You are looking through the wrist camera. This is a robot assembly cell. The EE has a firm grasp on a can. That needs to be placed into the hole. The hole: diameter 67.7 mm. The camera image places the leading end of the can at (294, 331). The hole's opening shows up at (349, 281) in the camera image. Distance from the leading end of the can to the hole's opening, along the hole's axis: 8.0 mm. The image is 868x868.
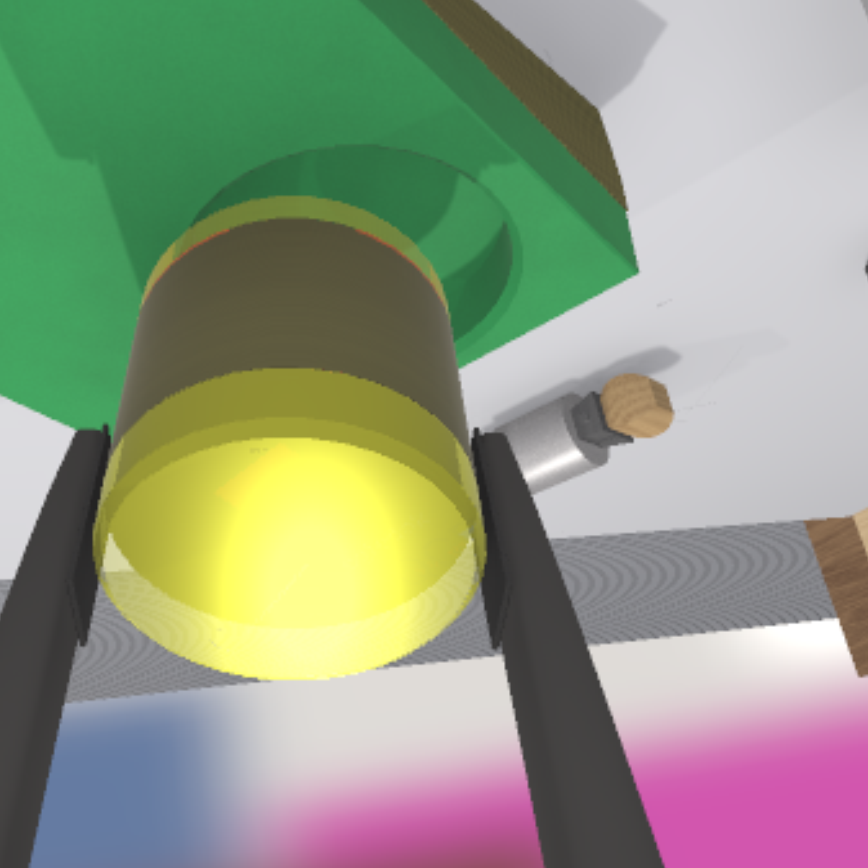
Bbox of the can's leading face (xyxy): [150, 201, 438, 436]
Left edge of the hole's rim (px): (189, 284)
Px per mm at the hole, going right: 4.8
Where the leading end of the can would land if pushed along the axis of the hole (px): (294, 301)
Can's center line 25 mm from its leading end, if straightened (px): (293, 429)
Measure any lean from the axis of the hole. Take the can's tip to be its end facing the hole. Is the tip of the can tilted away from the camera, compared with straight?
Yes
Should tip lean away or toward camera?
toward
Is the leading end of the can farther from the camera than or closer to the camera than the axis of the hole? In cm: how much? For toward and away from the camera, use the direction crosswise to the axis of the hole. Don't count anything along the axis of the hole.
0.60 cm farther
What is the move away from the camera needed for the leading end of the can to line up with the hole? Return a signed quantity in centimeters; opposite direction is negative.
-0.60
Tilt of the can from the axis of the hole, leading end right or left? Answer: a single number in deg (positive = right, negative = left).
0
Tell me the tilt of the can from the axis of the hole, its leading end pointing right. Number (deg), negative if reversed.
0
